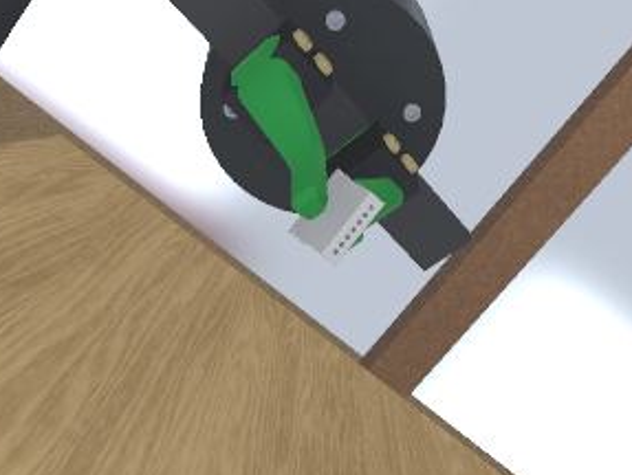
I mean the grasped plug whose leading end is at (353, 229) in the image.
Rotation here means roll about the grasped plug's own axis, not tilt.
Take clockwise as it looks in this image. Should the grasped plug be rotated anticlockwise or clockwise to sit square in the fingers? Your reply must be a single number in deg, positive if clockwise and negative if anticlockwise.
5.5

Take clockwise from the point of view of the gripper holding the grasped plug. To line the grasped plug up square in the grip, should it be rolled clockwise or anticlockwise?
Anticlockwise
